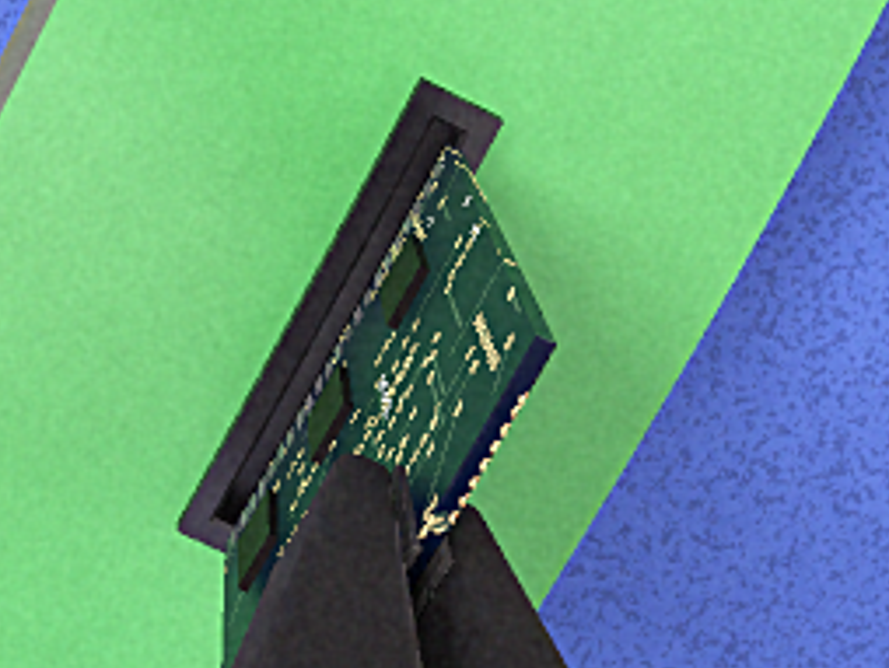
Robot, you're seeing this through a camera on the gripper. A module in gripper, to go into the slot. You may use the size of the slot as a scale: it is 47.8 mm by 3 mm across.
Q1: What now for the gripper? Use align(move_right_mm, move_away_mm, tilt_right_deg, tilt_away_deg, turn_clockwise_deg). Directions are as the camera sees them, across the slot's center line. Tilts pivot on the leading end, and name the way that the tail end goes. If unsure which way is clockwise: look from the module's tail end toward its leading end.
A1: align(-0.2, 0.3, 0, 0, 0)
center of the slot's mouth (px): [336, 334]
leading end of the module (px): [340, 353]
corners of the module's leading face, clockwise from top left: [445, 146], [459, 154], [241, 545], [227, 539]
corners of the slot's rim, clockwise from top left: [435, 121], [462, 135], [241, 532], [215, 520]
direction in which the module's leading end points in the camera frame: [0.00, -0.13, 0.99]
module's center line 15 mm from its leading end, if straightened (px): [348, 408]
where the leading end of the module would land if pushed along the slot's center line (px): [337, 331]
